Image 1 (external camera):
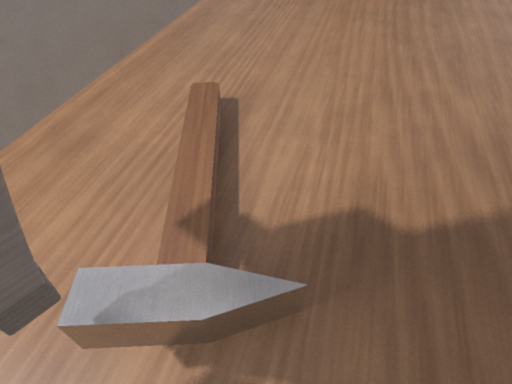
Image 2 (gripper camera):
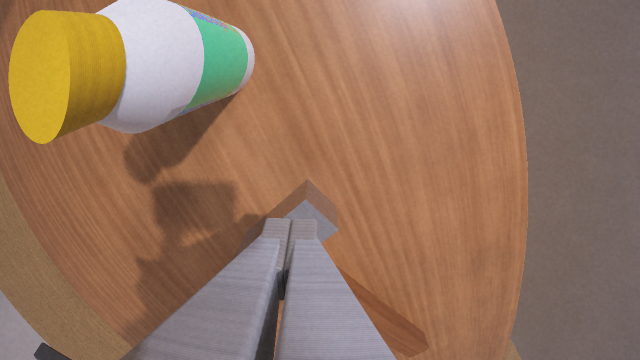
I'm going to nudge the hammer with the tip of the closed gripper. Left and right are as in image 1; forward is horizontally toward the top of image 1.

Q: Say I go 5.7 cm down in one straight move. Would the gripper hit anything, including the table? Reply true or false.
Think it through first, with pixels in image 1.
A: Path of the gripper's tip: (23, 296) to (89, 354)
Height above the table: 5.8 cm to 0.0 cm
After 3.2 cm, a finger hits the hammer at (81, 315).
Answer: true
